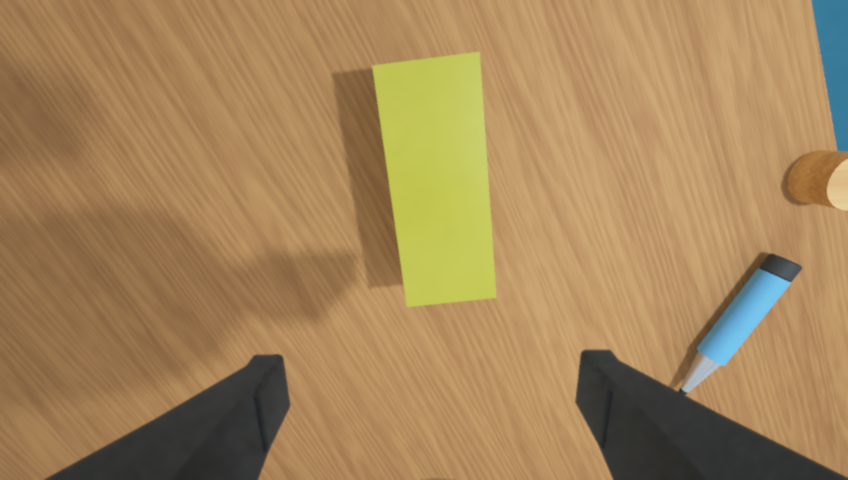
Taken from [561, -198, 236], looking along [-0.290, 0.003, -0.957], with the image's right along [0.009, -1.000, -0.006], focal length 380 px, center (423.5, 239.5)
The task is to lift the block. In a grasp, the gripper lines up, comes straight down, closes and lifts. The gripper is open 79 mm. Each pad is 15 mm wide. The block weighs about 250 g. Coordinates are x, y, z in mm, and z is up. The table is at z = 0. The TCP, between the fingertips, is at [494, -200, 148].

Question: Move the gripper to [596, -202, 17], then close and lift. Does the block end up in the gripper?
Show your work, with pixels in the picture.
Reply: Open fingertips: [359, 56] and [510, 53]
Their height above the table: 17 mm
Way in: clear.
The fingers overlap it by 29 mm from their tips.
Width at the pads: 49 mm
Once gripped, the pads press on it about 15° from head-on.
Weight: about 250 g
Center of mass: [438, 185], 62 mm horizontally from the middle of where it's gripped
The pads can hold that.
Answer: Yes

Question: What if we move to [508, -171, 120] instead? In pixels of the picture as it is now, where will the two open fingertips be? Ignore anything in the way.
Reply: [224, 289] and [460, 285]

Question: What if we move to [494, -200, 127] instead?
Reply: [310, 339] and [552, 336]

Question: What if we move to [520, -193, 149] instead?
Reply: [248, 297] and [563, 292]
